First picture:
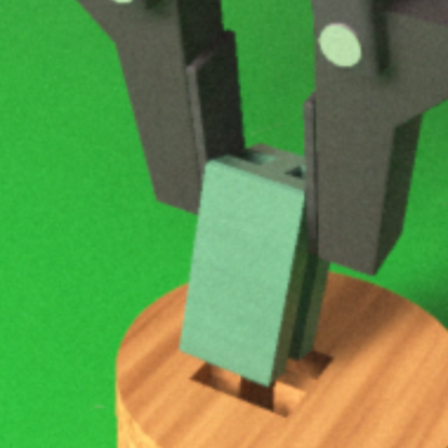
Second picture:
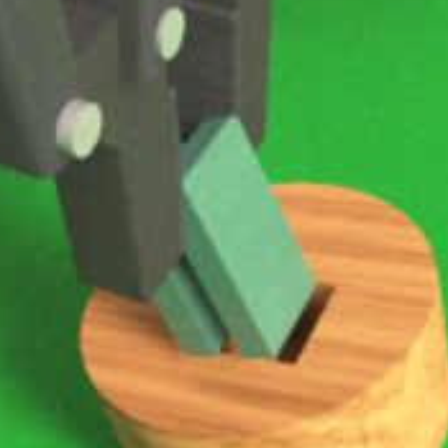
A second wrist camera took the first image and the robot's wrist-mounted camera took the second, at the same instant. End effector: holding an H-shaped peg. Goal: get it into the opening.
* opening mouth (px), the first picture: (263, 368)
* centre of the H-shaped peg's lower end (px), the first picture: (247, 352)
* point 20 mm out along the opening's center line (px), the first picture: (273, 247)
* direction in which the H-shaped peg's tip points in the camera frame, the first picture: [-0.19, 0.90, 0.40]
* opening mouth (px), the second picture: (265, 316)
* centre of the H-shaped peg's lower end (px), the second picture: (253, 322)
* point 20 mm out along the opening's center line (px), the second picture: (231, 200)
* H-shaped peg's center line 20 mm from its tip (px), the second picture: (189, 203)
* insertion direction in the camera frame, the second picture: [0.22, 0.73, 0.64]
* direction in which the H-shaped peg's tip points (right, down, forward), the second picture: [0.39, 0.75, 0.54]
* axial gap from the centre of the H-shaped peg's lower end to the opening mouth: 1.5 mm
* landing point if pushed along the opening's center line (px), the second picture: (255, 330)
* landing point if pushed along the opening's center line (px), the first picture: (246, 360)
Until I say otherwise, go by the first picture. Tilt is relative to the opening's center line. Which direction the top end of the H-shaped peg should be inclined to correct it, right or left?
It should be inclined to the left.
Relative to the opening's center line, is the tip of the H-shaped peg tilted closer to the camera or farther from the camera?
closer
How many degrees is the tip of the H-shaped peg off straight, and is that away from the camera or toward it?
10°, toward the camera
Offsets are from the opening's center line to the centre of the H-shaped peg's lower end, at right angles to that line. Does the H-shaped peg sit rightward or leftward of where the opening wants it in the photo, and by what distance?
Leftward, 2.4 mm
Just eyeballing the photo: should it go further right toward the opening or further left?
It should go further right.
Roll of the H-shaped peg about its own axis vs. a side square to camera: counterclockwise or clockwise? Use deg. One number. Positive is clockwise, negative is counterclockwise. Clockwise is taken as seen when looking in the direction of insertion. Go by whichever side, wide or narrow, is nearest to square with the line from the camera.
+24
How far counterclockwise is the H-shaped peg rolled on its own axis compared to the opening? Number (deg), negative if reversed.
-1
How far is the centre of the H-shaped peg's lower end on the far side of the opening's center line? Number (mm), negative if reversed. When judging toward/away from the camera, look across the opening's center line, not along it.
+1.5
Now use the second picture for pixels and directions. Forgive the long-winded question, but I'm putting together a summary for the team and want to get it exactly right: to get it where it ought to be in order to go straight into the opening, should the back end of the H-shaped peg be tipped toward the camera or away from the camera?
Toward
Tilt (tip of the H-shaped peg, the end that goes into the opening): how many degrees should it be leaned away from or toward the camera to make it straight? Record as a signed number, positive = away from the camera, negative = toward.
7°
